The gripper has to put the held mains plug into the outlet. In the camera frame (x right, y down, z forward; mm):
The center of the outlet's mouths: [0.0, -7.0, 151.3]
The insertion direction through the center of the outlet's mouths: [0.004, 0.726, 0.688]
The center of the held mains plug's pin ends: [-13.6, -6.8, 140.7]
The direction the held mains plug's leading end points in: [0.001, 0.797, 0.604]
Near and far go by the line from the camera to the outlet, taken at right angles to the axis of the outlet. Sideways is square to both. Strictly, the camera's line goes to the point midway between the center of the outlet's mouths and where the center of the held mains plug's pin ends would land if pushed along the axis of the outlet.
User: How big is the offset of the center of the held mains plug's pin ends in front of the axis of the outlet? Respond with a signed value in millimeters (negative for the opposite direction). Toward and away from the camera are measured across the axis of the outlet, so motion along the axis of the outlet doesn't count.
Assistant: 7.0
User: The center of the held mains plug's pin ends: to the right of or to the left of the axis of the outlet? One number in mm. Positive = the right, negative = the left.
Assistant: -14.1
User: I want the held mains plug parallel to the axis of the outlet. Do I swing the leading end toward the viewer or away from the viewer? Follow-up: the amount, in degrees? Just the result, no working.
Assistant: 6° away
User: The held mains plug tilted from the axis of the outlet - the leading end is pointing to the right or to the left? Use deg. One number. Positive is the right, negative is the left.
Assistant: -1
